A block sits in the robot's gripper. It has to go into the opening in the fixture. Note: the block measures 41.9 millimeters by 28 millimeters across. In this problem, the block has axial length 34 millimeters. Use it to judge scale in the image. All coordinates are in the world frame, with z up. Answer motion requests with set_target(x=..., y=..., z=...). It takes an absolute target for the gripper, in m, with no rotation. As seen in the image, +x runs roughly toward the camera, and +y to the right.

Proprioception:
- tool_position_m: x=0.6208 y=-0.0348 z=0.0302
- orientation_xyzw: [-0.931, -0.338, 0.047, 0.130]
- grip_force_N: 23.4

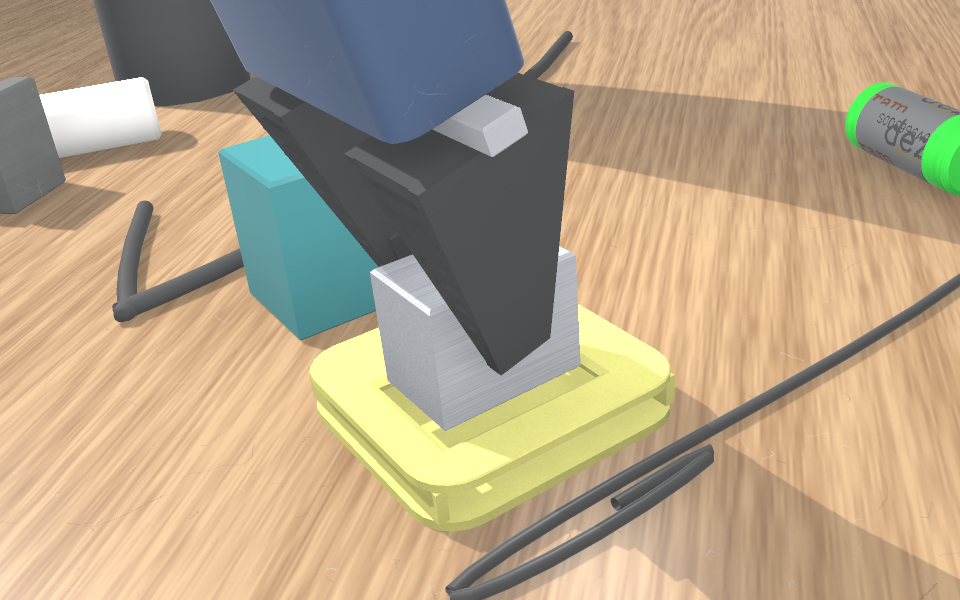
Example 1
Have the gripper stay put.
set_target(x=0.6208, y=-0.0348, z=0.0302)
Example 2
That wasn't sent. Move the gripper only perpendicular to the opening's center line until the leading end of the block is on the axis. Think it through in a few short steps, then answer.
Now at x=0.6208 y=-0.0348 z=0.0302
Move by x=0.0004 y=0.0011 z=0.0000
x: 0.6208 + 0.0004 = 0.6212
y: -0.0348 + 0.0011 = -0.0337
z: 0.0302 + 0.0000 = 0.0302
Answer: set_target(x=0.6212, y=-0.0337, z=0.0302)
